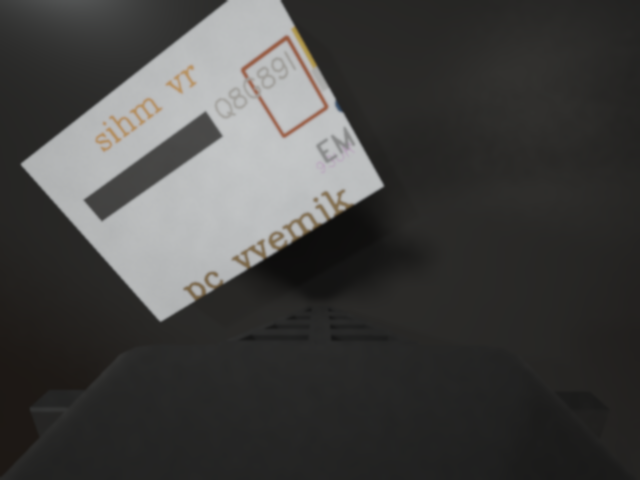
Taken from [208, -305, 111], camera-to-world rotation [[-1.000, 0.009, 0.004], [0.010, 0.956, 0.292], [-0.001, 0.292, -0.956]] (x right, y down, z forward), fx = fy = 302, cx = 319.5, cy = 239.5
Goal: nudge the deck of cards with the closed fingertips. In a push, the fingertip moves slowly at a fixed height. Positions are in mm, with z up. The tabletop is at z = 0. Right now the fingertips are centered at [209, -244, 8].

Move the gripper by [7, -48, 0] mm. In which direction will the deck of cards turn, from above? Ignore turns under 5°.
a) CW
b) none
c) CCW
c
